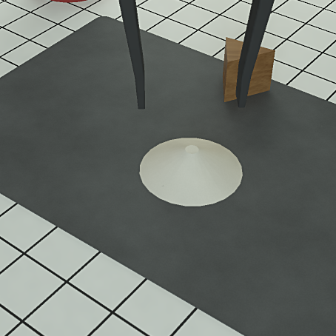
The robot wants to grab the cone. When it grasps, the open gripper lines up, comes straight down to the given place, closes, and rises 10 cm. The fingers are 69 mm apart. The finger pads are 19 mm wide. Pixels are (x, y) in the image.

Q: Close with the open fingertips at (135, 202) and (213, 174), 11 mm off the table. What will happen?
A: A finger hits the cone on the way in.
